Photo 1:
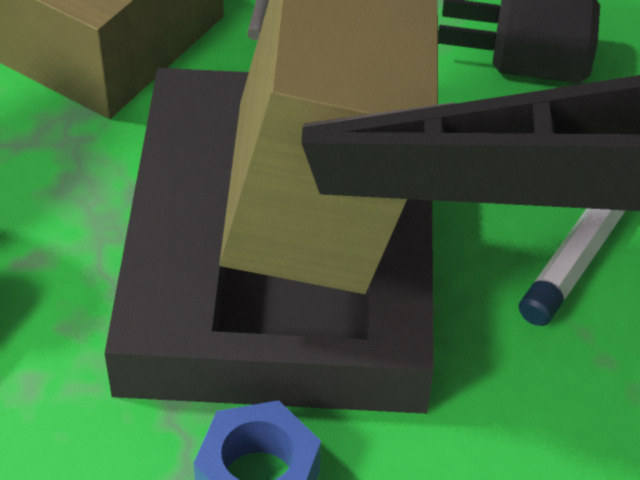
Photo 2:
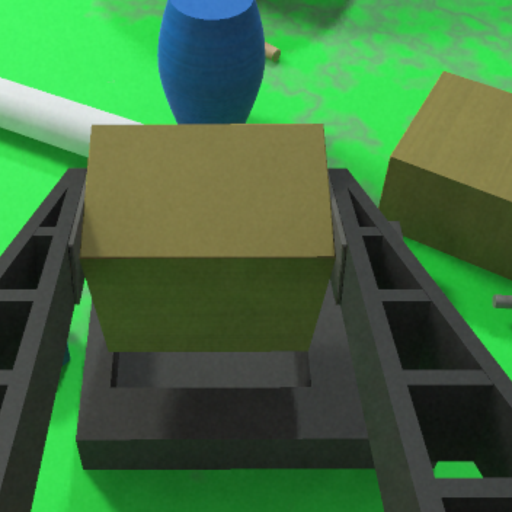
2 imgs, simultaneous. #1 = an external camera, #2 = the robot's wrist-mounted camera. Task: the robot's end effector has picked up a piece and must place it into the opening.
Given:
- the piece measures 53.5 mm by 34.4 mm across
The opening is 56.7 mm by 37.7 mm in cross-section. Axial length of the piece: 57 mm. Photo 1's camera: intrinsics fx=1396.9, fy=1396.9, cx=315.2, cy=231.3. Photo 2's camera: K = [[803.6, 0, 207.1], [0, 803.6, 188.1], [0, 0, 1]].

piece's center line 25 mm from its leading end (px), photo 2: (208, 252)
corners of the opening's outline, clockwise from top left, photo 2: (119, 280), (300, 280), (311, 387), (110, 387)
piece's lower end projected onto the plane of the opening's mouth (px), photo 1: (299, 247)
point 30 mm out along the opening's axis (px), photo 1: (297, 163)
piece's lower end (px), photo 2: (208, 292)
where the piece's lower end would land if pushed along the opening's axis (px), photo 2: (208, 332)
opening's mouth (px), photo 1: (296, 245)
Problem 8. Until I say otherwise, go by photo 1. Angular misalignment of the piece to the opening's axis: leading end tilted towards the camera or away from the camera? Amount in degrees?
1° away
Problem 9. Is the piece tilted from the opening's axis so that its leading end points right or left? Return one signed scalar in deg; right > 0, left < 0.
-13
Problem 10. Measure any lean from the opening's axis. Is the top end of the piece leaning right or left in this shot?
Right.
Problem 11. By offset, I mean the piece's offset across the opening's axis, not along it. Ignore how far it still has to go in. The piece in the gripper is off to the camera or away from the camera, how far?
To the camera, 0.7 mm.
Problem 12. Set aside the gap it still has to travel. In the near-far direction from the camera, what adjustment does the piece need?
Move it farther from the camera.
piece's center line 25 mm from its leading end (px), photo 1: (324, 124)
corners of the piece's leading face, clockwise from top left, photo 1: (240, 103), (371, 130), (364, 294), (218, 266)
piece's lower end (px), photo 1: (299, 194)
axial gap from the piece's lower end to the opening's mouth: 19.8 mm
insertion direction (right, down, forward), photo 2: [0.00, 0.69, 0.72]
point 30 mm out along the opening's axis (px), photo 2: (210, 268)
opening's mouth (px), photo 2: (210, 331)
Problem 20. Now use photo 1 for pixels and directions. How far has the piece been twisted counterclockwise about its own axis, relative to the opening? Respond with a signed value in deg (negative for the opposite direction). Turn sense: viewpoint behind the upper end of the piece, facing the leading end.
0
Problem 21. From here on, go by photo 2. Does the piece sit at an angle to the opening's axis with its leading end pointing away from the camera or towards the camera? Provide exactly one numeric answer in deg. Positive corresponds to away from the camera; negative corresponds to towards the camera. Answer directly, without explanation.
13
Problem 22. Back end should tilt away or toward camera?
away
